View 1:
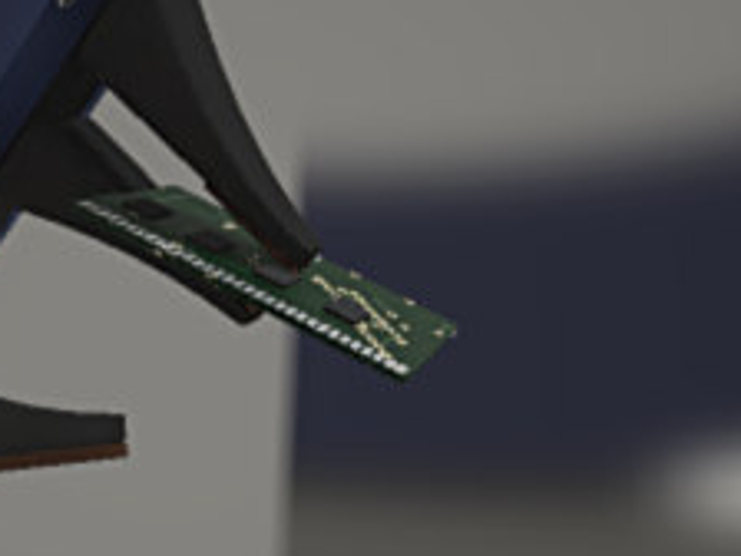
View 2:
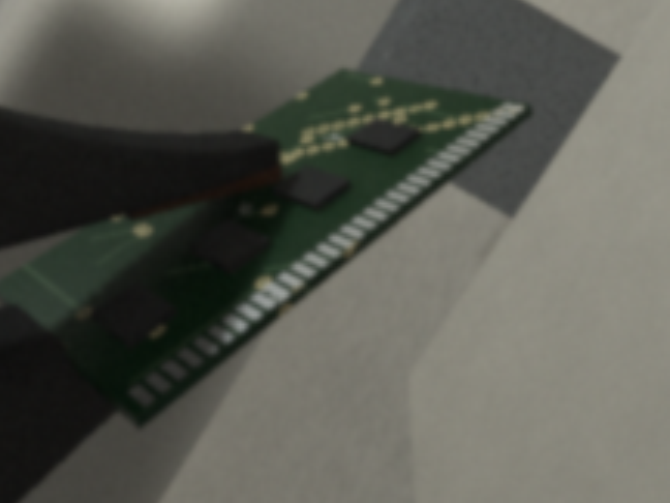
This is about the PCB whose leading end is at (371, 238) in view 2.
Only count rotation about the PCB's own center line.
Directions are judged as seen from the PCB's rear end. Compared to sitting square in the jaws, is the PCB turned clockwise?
Yes
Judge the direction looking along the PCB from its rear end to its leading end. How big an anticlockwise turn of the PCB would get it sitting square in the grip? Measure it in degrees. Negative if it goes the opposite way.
19
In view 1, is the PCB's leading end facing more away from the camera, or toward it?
Toward
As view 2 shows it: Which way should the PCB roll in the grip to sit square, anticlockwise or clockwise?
Clockwise
